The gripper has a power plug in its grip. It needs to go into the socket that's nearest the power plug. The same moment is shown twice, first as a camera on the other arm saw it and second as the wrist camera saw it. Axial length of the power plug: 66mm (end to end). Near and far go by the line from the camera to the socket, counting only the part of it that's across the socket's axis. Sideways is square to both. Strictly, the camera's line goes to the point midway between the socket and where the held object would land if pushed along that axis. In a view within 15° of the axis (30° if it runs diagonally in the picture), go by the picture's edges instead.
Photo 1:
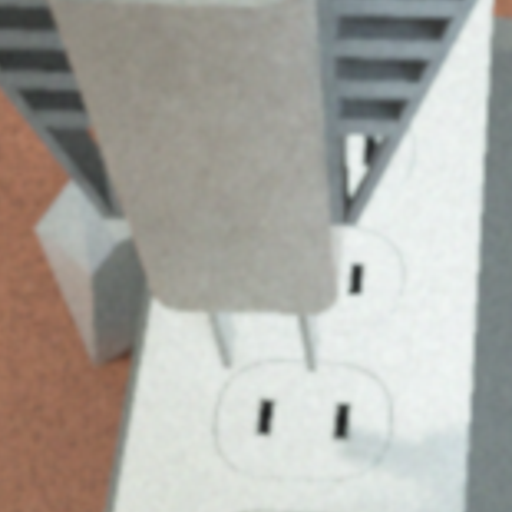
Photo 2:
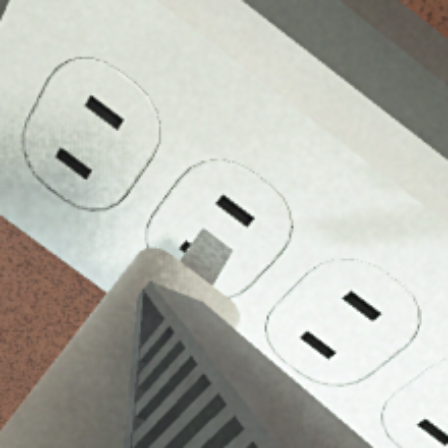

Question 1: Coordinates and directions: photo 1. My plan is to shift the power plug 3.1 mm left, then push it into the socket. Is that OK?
No. That move goes the wrong way. Move the power plug 3.1 mm right. Then push it straight in.
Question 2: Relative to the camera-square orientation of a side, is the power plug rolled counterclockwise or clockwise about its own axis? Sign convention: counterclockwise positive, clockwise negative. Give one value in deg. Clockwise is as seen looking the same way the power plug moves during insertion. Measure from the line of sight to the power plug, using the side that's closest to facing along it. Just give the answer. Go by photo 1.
-16
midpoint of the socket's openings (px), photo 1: (303, 419)
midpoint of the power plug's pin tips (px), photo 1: (272, 354)
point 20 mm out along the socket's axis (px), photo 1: (290, 337)
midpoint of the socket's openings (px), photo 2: (215, 234)
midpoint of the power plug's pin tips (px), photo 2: (196, 266)
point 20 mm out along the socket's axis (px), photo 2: (184, 289)
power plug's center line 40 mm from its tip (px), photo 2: (105, 408)
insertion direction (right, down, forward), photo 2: [0.35, -0.58, 0.74]
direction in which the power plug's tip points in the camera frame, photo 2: [0.37, -0.55, 0.75]
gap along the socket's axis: 16.8 mm
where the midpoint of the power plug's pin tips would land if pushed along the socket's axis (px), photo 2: (221, 220)
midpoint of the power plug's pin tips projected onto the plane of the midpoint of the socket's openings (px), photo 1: (284, 422)
